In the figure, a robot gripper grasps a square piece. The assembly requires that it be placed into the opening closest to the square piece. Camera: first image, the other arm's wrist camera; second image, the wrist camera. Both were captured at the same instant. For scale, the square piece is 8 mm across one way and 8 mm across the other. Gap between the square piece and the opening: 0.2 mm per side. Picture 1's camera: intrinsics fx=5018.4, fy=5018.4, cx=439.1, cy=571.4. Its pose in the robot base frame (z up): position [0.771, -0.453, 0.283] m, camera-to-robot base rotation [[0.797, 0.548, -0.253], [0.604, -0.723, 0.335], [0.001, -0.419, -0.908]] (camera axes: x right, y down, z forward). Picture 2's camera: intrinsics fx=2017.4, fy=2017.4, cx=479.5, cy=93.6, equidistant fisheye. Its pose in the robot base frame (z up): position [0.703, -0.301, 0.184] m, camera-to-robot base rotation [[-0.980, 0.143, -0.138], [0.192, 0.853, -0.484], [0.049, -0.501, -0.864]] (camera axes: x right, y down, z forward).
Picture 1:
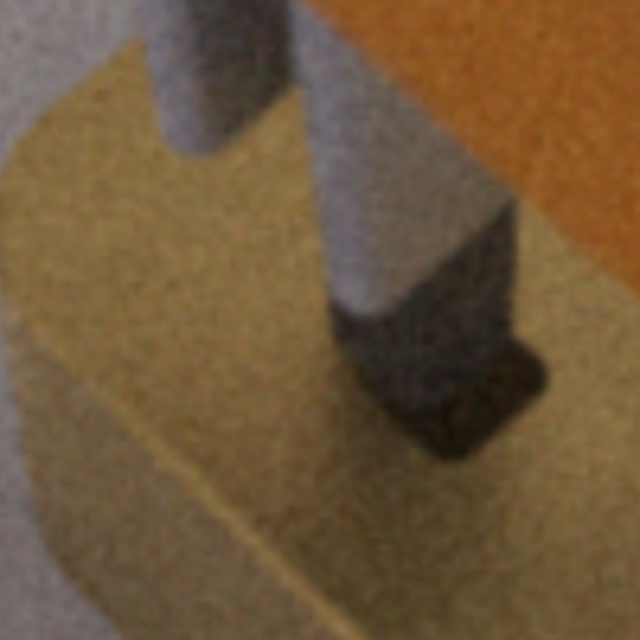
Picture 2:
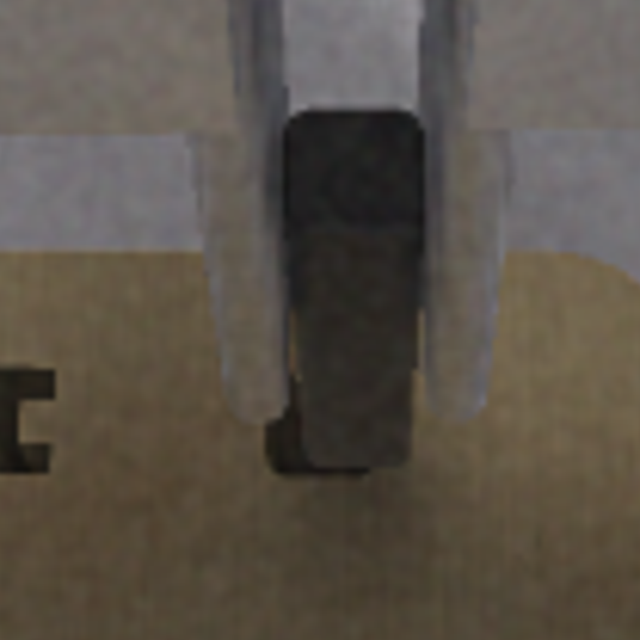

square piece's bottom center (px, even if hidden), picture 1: (422, 331)
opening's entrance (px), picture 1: (453, 375)
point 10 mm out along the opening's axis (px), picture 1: (453, 288)
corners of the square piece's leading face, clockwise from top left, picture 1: (328, 329), (423, 248), (516, 332), (420, 415)
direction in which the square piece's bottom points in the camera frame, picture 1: [0.00, 0.42, 0.91]
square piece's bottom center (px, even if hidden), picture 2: (357, 419)
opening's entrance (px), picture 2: (322, 423)
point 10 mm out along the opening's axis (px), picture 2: (319, 372)
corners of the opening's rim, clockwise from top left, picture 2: (266, 371), (378, 371), (379, 476), (264, 476)
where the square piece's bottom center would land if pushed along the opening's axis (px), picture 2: (357, 425)
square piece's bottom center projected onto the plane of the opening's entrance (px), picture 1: (422, 342)
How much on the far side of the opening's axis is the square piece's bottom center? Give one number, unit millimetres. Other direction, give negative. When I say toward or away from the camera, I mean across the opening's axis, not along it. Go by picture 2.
-0.3
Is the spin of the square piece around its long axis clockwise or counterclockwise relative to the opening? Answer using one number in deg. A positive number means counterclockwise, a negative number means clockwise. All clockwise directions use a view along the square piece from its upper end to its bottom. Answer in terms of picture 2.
1
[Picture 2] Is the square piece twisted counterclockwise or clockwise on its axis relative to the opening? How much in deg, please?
counterclockwise, 1°
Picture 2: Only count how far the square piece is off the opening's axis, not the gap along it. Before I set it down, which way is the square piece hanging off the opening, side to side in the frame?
Right
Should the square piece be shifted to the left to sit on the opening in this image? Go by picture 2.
Yes
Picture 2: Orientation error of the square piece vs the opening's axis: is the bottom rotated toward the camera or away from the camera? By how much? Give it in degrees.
0°
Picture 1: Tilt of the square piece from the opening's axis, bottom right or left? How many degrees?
0°
